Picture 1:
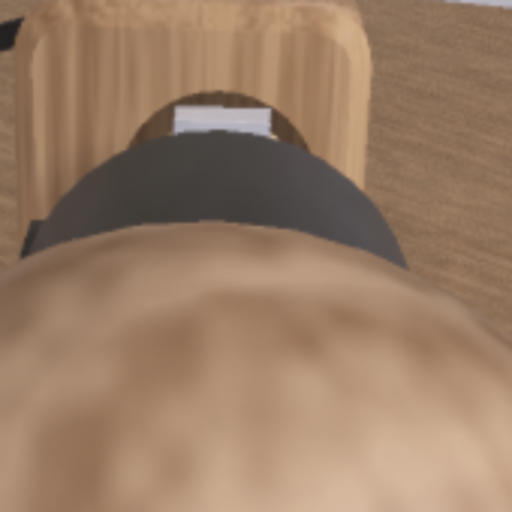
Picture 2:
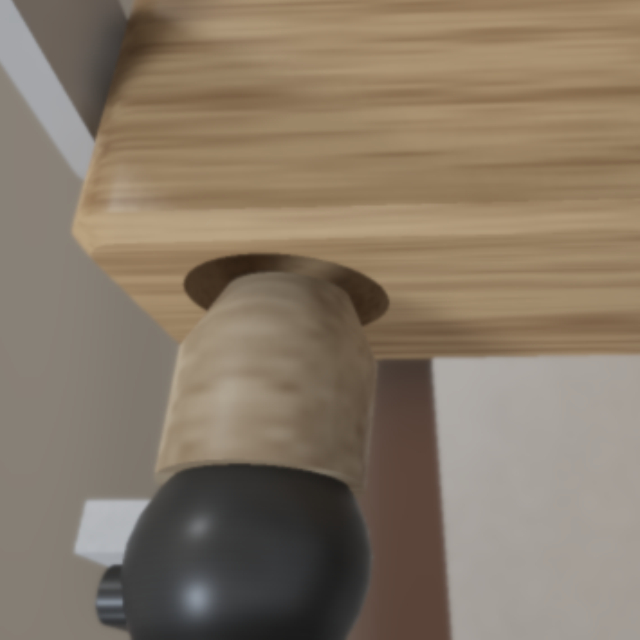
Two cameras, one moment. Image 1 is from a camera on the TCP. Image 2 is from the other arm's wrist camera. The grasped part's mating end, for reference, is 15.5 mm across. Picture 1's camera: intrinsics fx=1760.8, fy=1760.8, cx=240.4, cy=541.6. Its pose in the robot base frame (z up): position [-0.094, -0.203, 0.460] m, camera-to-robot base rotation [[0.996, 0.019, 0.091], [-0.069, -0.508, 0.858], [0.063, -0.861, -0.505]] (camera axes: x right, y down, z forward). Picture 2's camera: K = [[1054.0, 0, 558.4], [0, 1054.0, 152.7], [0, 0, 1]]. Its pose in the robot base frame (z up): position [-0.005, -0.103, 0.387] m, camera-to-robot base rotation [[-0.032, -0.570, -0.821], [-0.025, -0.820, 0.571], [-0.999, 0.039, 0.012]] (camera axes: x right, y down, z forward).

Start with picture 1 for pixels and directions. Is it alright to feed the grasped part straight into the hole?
Yes. It's lined up and straight, so push it straight in.
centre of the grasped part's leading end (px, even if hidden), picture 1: [220, 193]
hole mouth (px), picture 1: [218, 190]
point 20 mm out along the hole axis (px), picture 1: [216, 273]
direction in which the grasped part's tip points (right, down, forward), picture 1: [0.00, -0.48, 0.88]
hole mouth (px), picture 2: [288, 296]
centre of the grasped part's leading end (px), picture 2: [289, 297]
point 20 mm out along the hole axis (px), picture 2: [250, 550]
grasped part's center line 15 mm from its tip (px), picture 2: [262, 482]
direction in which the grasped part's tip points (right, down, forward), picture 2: [0.00, -0.86, 0.51]
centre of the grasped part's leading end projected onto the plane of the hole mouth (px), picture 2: [289, 295]
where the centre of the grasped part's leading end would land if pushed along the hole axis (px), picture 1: [220, 192]
